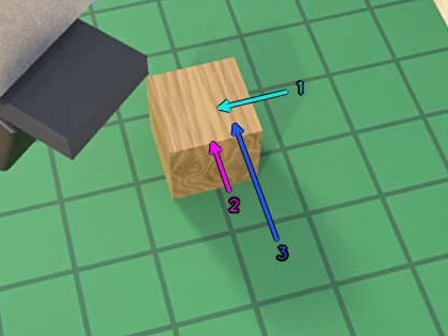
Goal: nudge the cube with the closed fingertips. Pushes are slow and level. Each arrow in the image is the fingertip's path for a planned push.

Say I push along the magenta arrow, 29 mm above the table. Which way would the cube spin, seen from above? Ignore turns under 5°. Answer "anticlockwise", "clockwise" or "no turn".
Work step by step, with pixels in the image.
The push goes from (229, 190) to (212, 143).
In the image, it goes mostly up.
The center of mass is at (202, 129). Projected to the push's height, it's at (202, 115).
The push's line passes through the center of mass.
Pushing up, through the center of mass, slides it with almost no turn.
Answer: no turn
